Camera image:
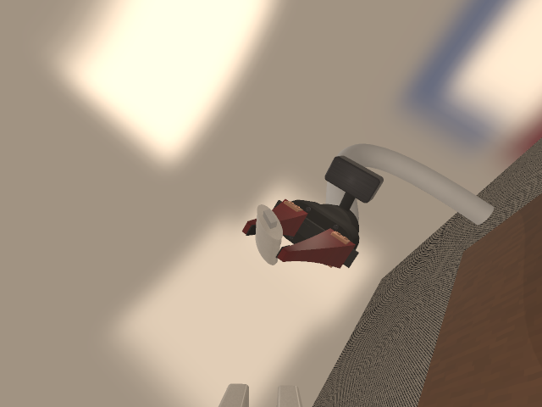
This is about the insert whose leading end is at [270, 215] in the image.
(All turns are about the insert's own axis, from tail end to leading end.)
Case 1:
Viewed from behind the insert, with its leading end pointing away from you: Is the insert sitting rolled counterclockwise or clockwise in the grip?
Counterclockwise
